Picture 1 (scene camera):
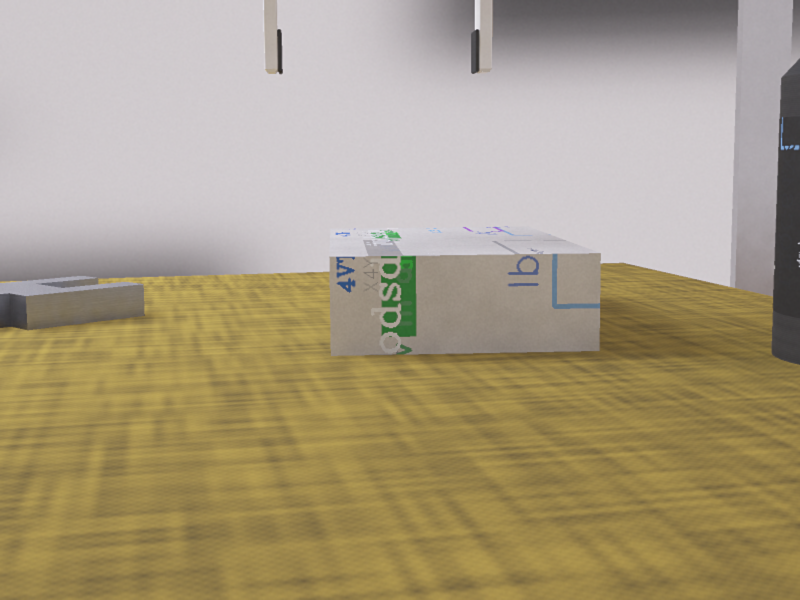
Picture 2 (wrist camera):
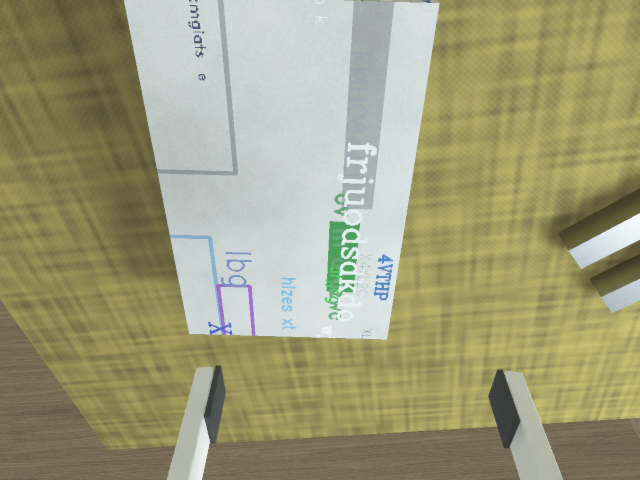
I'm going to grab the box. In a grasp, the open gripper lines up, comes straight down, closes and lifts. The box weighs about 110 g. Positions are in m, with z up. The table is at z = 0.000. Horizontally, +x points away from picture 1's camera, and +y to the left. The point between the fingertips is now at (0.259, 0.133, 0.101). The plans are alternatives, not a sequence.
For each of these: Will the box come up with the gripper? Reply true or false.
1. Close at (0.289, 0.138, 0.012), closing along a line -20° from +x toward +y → false
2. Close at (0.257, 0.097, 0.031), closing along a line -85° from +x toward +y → false
